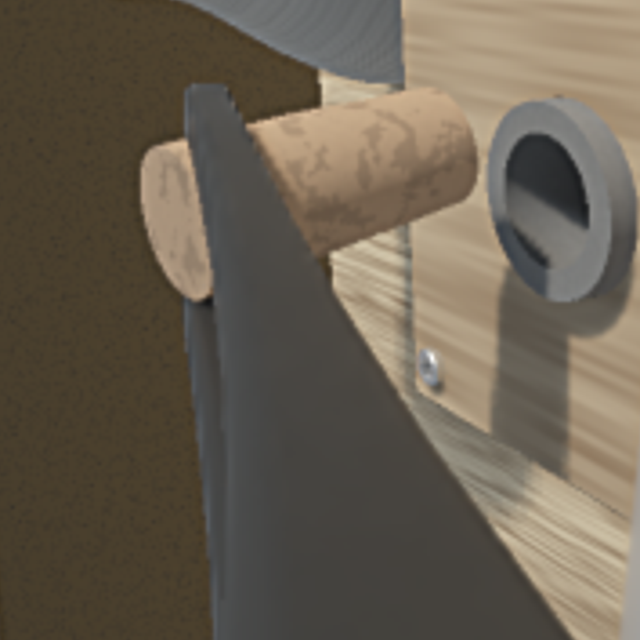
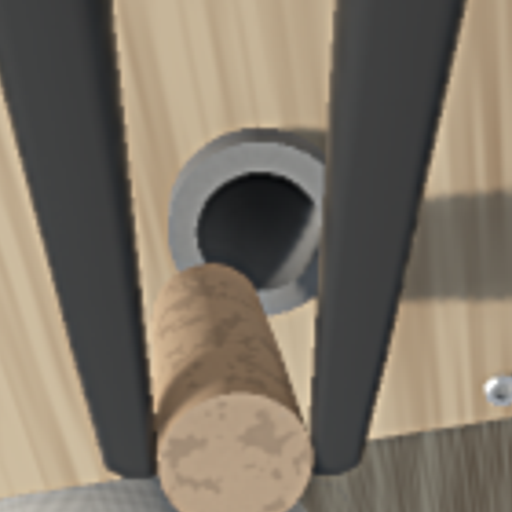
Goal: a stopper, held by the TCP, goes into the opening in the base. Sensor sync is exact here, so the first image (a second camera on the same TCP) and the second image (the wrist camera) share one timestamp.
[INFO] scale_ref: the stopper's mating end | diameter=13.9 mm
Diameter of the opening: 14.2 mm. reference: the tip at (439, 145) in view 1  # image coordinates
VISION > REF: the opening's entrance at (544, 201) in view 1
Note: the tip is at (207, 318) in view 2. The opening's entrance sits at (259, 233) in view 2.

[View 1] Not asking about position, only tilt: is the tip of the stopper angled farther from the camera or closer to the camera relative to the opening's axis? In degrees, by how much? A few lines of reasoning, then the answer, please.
If it were straight, the stopper would be seen about 59° from end-on
It's seen about 56° from end-on
Its back end leans 59 - 56 = 3° closer to the camera, so its tip points farther from the camera
Answer: Farther, 3°
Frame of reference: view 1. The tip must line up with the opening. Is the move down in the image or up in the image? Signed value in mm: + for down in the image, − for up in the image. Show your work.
Tip at (439, 145), opening at (544, 201)
Gap along the axis ≈ 10.2 mm
Pushed straight in, it lands at (524, 133)
Its miss has a component of 69.6 px up in the image
Scale that way ≈ 9.79 px/mm
Offset = 69.6 / 9.79 = 7.1 mm
Answer: 7.1
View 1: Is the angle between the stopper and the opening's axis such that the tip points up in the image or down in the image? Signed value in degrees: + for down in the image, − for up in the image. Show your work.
Tip at (439, 145)
30 mm back along its center line: (180, 221)
If it were straight, that would be at (165, 183)
The difference has a component of 40.0 px down in the image
At about 10.67 px/mm, that's 40.0 / 10.67 = 3.7 mm
Its back end leans asin(3.7 / 30) = 7° that way, so its tip points up in the image
Answer: -7
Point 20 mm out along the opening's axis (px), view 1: (372, 228)
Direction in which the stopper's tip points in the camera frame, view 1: [0.90, -0.21, 0.37]
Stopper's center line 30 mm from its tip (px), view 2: (235, 461)
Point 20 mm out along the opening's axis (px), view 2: (263, 334)
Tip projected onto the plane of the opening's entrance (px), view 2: (207, 268)
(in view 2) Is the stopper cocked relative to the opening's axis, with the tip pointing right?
No
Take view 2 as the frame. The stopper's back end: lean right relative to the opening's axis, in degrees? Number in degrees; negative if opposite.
5
